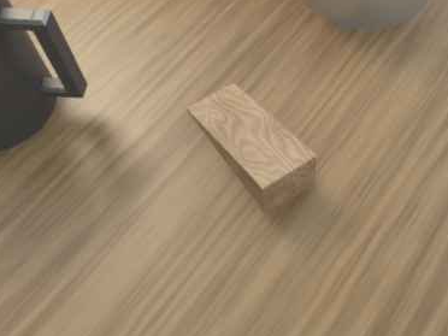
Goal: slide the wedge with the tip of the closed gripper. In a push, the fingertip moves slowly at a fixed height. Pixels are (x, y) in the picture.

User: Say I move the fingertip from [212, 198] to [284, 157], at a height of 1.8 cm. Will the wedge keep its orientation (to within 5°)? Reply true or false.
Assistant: false

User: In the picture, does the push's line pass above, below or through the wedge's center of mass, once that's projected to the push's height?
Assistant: Below it

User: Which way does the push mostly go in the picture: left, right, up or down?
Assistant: right
